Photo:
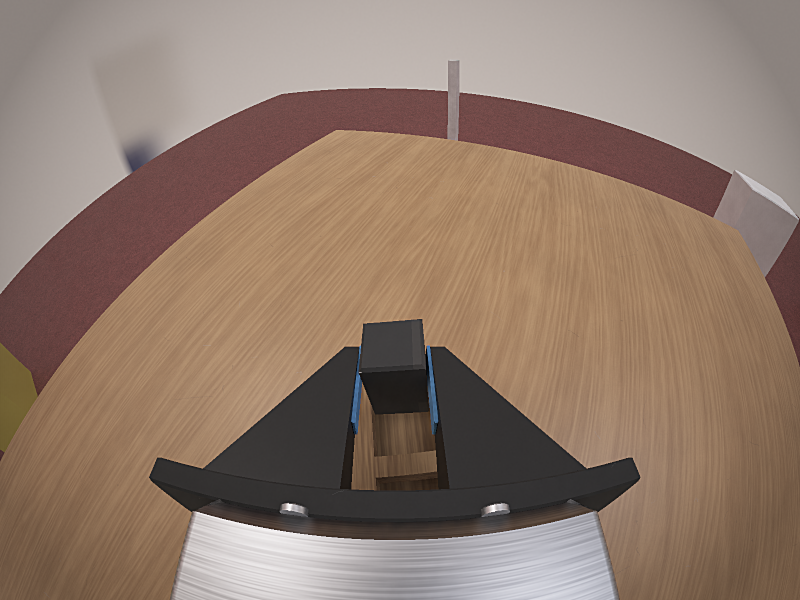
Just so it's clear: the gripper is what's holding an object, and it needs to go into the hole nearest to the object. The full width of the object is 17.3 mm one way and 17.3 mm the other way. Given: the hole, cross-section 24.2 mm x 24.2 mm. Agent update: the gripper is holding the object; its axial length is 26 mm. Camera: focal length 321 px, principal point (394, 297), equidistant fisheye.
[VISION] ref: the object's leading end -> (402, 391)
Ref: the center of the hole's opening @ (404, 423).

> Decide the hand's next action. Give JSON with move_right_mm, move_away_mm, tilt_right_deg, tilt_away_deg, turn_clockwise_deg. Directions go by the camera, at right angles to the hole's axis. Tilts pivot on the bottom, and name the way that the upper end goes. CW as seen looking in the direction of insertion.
{"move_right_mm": -0.1, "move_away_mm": -4.9, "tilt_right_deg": 4, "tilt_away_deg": -4, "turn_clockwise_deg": -5}
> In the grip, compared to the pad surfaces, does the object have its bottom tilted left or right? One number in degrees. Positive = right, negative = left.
7
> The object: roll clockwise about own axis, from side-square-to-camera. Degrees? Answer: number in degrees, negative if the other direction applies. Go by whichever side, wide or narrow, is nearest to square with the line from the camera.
10
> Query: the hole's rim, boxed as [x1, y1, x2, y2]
[370, 391, 441, 456]
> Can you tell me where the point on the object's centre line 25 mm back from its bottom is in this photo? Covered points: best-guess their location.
(392, 345)
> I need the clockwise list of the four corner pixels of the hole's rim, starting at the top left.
(370, 397), (432, 391), (441, 449), (374, 456)
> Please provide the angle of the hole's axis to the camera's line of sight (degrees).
21°
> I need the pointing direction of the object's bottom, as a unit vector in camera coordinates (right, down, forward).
[0.13, 0.72, 0.68]
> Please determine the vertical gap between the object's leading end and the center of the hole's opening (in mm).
17.5 mm
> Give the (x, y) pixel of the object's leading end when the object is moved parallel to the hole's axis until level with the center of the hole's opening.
(404, 411)
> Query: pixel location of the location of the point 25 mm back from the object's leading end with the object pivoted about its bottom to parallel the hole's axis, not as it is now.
(398, 350)
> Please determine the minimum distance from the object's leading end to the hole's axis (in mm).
4.9 mm
